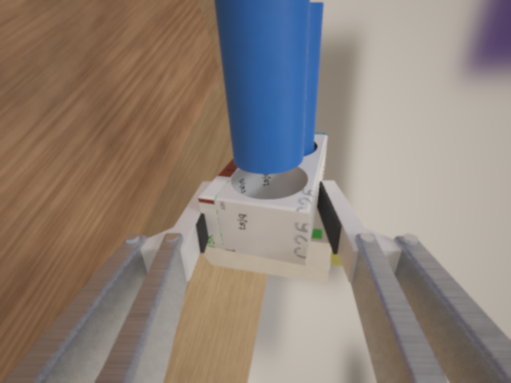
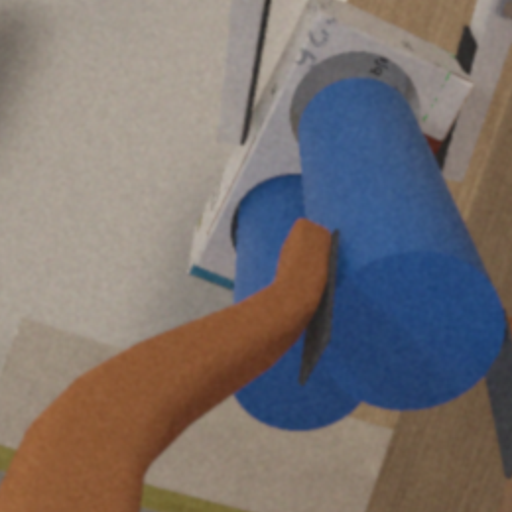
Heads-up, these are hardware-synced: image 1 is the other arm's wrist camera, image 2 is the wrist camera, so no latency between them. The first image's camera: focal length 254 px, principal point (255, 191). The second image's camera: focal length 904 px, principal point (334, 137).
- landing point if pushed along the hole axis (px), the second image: (354, 121)
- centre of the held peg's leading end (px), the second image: (357, 134)
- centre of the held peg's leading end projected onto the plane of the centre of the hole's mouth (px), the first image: (268, 175)
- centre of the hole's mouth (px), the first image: (269, 177)
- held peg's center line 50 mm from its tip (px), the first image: (263, 26)
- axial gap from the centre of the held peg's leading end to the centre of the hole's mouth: 10 mm
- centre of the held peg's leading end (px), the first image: (268, 157)
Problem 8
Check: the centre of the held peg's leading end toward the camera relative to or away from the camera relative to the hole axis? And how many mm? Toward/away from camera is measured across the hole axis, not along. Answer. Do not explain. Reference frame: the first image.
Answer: away, 2 mm
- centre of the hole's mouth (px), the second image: (355, 114)
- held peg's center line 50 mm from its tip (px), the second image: (380, 218)
